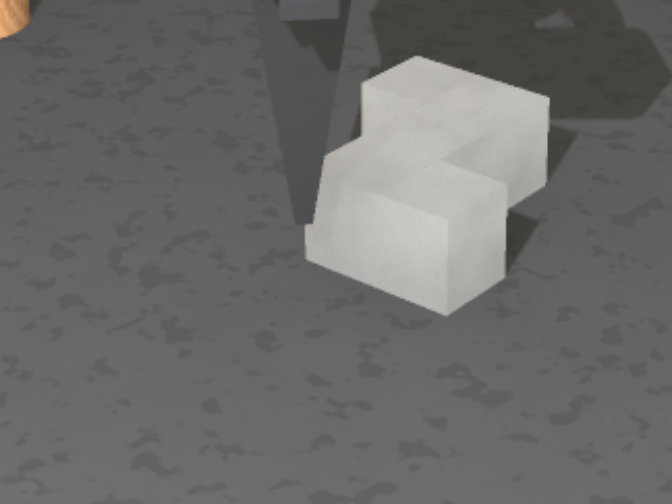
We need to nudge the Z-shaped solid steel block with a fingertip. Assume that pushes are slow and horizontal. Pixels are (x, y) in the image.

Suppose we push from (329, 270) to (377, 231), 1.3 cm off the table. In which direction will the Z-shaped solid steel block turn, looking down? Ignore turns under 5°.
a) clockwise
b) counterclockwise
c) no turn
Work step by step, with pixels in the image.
In the image, it goes mostly right.
The center of mass is at (430, 176). Projected to the push's height, it's at (430, 185).
The push's line passes through the center of mass.
Pushing right, through the center of mass, slides it with almost no turn.
Answer: c
